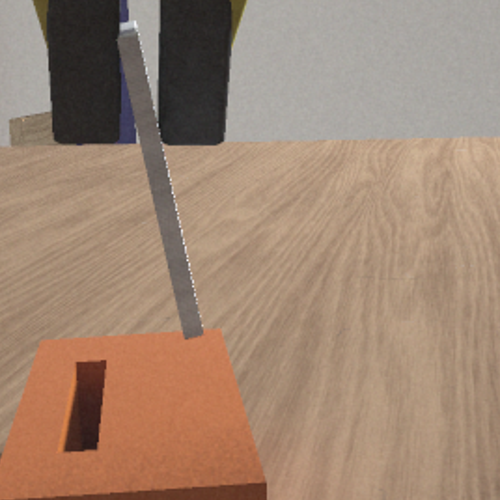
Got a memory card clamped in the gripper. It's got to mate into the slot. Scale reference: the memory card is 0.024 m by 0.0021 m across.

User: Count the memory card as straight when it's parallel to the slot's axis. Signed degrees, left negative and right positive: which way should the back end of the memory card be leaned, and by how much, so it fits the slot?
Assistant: +9°
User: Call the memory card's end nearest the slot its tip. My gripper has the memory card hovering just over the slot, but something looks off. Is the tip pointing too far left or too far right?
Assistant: Too far right.
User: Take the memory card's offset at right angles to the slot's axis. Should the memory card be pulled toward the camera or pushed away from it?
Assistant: pushed
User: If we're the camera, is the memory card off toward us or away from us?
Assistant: toward us
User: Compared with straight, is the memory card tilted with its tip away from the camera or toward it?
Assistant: It's tilted with its tip away from the camera.
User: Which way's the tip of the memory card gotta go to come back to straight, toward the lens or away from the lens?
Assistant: Toward
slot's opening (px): (85, 400)
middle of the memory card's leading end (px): (186, 295)
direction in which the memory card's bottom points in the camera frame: [0.21, 0.95, 0.21]
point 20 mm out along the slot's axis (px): (73, 242)
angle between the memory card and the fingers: 25°
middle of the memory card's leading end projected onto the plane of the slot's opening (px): (192, 403)
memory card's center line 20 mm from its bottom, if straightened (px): (177, 126)
